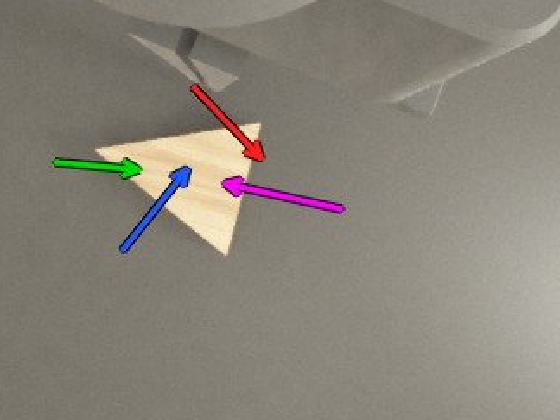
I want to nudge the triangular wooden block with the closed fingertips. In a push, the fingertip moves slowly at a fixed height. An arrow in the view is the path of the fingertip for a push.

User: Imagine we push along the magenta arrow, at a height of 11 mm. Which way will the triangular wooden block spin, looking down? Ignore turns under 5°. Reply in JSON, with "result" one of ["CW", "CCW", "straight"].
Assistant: {"result": "straight"}
